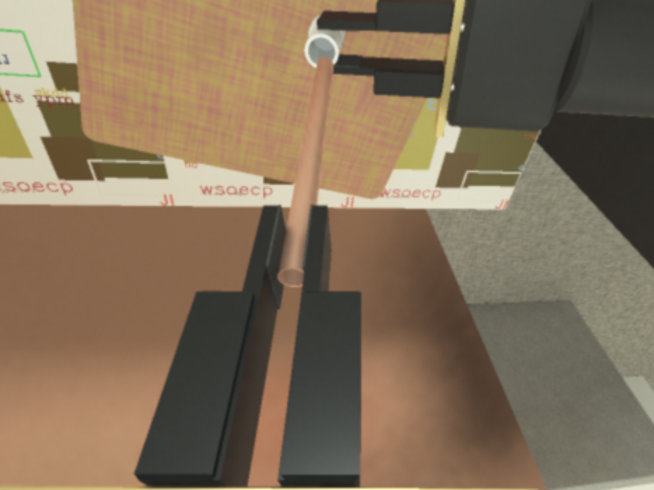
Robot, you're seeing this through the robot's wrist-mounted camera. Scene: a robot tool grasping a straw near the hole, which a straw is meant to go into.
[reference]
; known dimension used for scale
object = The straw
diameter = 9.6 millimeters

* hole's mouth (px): (321, 52)
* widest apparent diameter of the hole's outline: 30 px
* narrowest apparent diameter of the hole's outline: 27 px
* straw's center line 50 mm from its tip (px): (318, 109)
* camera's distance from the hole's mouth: 27.4 cm
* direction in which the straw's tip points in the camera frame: [0.01, -0.73, 0.68]
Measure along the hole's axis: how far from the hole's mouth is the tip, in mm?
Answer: Hard to tell from this far: roughly 0 to 29 mm. A closer look would settle it.
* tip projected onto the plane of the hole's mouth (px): (328, 53)
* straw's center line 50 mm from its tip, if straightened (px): (316, 101)
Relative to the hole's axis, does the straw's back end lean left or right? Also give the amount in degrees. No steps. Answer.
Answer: right, 3°
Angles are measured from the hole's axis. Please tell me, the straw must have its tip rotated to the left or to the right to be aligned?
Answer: To the right.
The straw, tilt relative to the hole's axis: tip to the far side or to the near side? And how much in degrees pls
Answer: near side, 4°
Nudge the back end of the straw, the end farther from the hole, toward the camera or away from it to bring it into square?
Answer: Toward the camera
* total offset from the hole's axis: 4 mm
